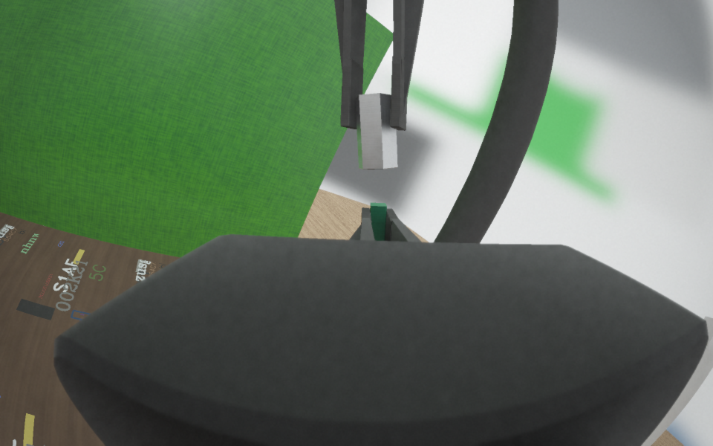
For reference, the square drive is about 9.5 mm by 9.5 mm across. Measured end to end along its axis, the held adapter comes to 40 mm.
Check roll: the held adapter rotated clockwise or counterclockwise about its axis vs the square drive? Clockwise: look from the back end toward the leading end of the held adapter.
Clockwise
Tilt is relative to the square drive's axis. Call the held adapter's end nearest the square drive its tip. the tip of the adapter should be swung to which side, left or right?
left
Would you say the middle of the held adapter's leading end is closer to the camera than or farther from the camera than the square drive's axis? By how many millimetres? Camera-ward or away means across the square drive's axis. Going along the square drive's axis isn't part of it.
Unclear from this view: probably between 16.0 mm closer and 4.0 mm closer. I'd look again from closer, or from another side.
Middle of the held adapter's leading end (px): (377, 167)
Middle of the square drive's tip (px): (378, 204)
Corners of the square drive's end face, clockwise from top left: (370, 202), (385, 203), (387, 206), (370, 205)
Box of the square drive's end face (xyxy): [370, 202, 387, 206]
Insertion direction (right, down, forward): [-0.04, 0.96, 0.27]
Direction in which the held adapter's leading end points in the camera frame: [0.05, 0.96, 0.27]
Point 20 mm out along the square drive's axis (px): (380, 170)
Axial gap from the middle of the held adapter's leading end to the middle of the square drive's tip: 22.1 mm
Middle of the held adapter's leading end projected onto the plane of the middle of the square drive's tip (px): (376, 207)
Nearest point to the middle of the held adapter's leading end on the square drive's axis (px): (380, 167)
